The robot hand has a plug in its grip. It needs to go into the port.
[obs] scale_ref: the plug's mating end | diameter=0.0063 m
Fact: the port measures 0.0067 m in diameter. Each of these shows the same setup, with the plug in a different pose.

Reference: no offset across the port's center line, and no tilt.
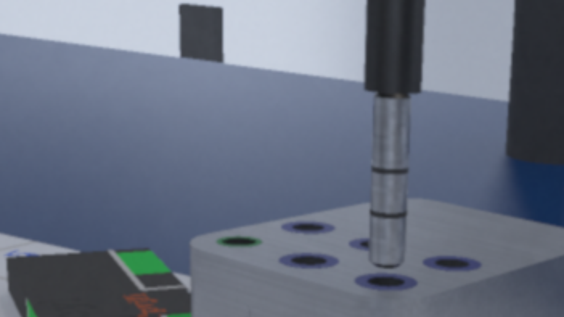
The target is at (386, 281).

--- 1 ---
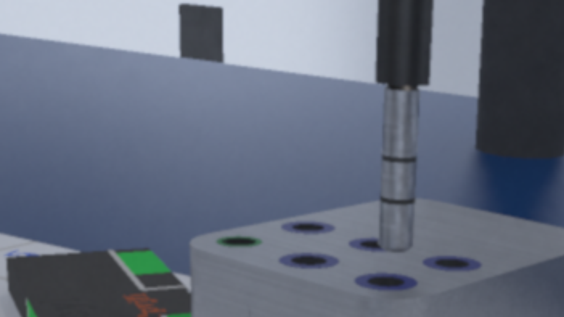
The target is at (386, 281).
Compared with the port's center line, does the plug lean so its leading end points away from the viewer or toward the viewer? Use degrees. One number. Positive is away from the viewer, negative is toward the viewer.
0

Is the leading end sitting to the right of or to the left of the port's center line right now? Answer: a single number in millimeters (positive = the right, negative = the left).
+1.5

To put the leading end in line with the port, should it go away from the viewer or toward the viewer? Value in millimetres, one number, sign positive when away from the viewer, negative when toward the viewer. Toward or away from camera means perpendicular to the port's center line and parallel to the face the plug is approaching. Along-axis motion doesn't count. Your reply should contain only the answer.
-10.9
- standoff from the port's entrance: 3.1 mm

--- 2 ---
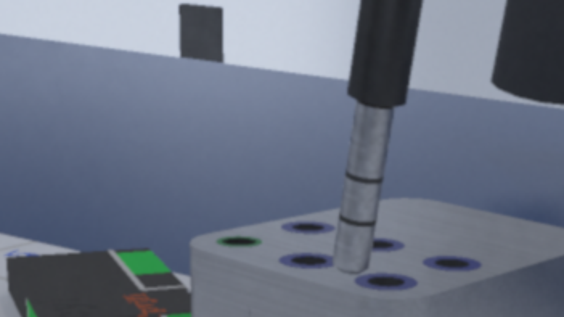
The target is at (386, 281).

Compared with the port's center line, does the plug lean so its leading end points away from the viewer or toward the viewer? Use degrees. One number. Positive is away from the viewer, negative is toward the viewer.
+7

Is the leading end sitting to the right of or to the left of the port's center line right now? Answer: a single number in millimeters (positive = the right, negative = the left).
-6.3

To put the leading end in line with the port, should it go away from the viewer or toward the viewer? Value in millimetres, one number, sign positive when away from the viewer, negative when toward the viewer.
+3.6
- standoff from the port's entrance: 3.0 mm

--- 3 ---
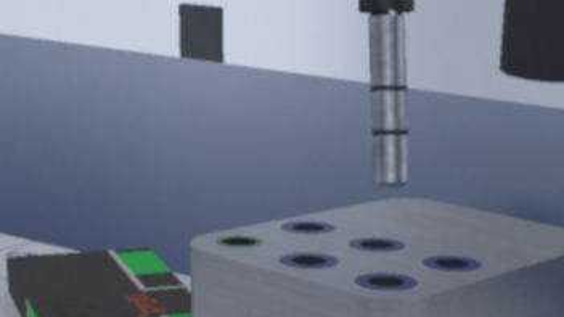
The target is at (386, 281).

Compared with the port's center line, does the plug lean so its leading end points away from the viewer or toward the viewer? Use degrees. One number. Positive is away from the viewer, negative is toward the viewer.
-8

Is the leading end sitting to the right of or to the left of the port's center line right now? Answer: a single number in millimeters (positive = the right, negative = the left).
+0.4

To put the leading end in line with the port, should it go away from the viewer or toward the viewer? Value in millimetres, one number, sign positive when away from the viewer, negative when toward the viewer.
-7.1
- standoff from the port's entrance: 15.5 mm

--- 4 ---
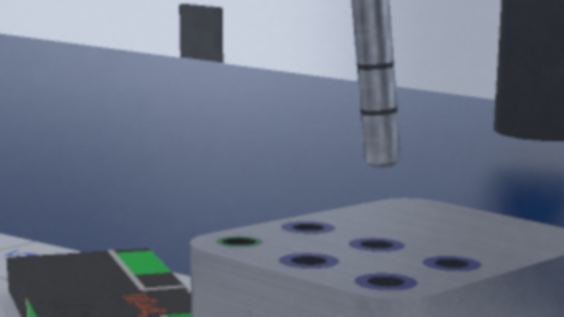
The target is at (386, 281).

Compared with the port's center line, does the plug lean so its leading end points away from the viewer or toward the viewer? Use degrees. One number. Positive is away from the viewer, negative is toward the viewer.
+2

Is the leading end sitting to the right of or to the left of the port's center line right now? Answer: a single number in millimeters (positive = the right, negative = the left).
-1.1

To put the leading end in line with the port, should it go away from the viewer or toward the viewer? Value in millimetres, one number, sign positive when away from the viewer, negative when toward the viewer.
-2.7
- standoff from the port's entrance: 20.0 mm

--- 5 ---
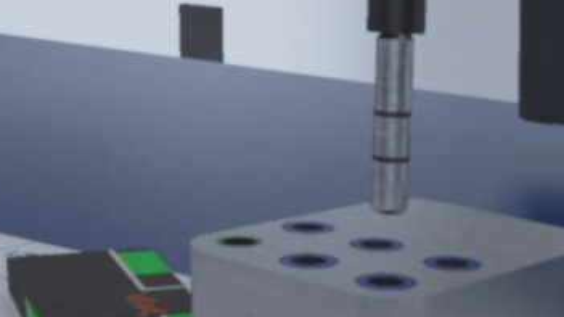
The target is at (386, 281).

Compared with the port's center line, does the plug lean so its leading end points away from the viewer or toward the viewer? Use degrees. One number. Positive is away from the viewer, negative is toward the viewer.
0

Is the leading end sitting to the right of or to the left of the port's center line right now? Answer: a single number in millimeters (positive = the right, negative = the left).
+0.1

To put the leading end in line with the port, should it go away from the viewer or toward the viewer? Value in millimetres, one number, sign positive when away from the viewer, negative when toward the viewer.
0.0
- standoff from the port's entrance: 12.4 mm

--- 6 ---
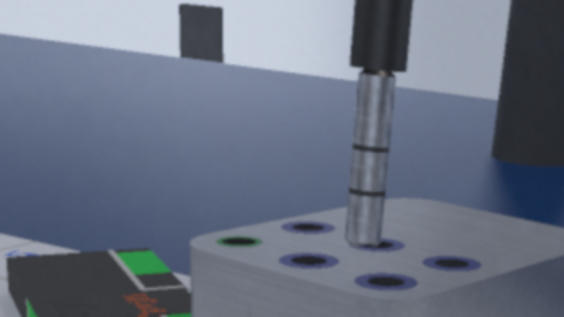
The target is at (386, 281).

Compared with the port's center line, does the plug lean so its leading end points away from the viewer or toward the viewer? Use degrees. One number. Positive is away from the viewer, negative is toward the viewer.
-3

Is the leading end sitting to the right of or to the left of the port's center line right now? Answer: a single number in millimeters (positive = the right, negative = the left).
-4.3

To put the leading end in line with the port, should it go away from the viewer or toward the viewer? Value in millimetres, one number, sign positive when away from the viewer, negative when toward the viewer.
-0.6
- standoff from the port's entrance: 6.3 mm

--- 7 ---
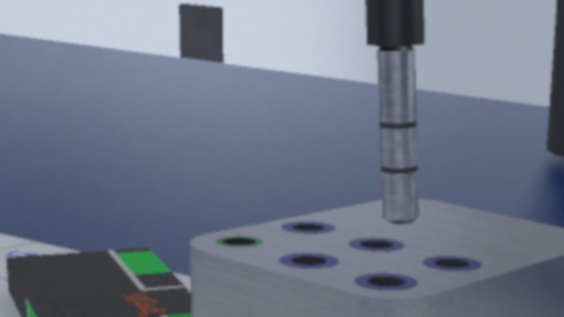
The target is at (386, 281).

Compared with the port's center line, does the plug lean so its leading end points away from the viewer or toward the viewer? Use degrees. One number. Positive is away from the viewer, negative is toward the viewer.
+1

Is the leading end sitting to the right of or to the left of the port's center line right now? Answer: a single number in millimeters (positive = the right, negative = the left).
+2.2

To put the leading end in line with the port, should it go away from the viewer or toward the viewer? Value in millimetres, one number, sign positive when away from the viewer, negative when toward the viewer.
-1.2
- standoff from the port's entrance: 10.6 mm
